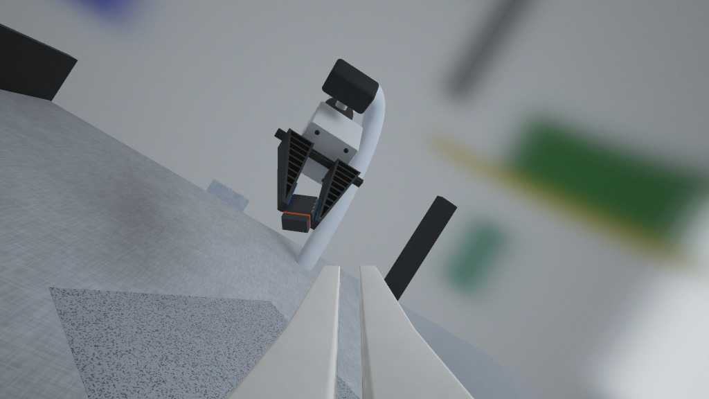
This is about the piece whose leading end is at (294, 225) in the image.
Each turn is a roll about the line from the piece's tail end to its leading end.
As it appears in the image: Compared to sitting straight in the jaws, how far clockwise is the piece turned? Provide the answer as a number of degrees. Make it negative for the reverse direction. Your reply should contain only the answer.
-30
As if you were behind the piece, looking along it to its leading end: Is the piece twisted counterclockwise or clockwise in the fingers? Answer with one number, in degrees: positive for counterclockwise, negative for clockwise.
-30
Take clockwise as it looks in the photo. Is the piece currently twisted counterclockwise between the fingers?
yes
